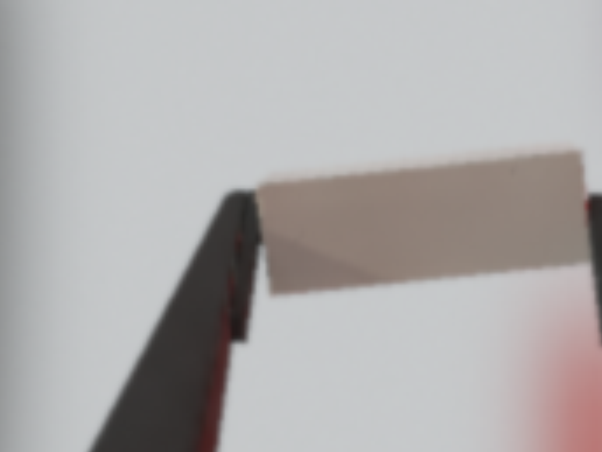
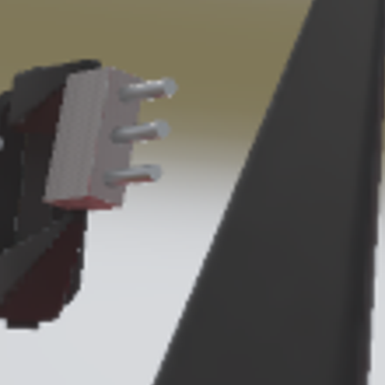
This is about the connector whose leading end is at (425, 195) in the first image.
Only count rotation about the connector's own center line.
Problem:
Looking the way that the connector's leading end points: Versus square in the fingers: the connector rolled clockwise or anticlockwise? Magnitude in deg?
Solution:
7° anticlockwise

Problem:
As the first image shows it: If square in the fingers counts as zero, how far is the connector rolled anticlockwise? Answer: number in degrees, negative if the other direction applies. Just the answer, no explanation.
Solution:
+7

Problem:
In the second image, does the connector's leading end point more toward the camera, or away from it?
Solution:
Toward
